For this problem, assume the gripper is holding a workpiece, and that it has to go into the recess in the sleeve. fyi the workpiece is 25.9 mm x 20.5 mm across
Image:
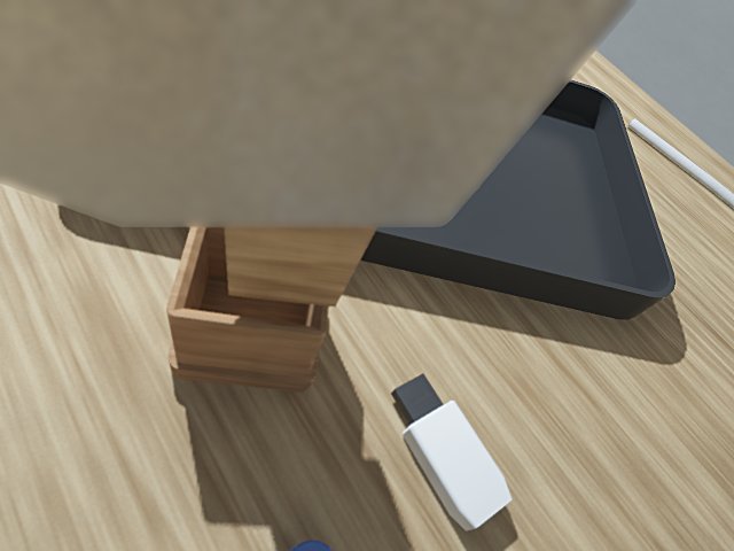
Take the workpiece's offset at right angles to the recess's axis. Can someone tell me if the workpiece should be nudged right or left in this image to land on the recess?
It should be nudged left.
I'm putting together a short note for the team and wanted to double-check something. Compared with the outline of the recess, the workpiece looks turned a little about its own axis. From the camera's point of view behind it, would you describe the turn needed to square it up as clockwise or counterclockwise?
Clockwise
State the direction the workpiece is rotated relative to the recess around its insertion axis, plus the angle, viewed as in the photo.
counterclockwise, 2°
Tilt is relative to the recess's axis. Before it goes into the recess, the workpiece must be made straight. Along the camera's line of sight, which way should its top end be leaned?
Away from the camera
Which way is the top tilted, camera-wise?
Toward the camera.
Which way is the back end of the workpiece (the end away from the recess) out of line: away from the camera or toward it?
Toward it
